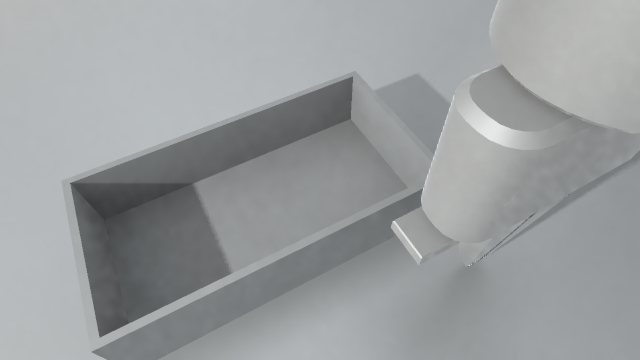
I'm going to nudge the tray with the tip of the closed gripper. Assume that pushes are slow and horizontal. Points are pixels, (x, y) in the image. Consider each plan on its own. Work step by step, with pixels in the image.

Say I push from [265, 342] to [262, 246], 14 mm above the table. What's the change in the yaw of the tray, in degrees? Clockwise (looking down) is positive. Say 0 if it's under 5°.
Center of mass: [262, 205]
Looking along the push, its line passes 1 mm left of the center of mass.
That leaves almost no lever to turn it.
Answer: 0

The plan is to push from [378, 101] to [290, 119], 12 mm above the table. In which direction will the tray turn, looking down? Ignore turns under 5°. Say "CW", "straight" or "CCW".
Center of mass: [262, 205]
Looking along the push, its line passes 66 mm right of the center of mass.
Pushing on the right turns it counterclockwise.
Answer: CCW
